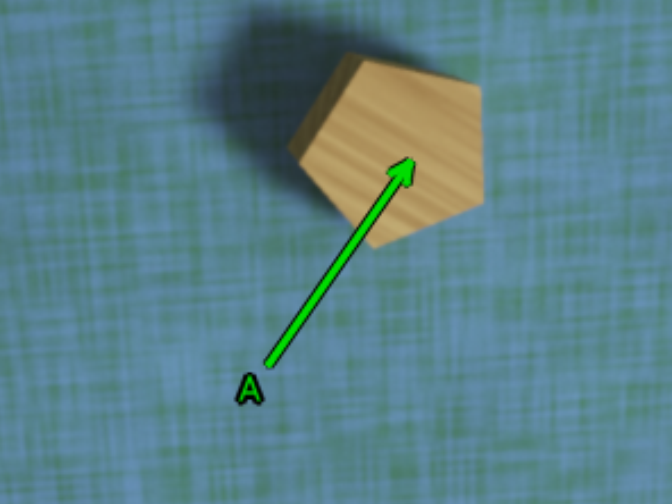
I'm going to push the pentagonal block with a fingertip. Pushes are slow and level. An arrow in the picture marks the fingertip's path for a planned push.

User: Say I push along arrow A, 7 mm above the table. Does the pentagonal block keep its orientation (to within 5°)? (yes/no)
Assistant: no

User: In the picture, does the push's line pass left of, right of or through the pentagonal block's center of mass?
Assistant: Right of it

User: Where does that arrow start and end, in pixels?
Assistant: From (268, 364) to (409, 163)
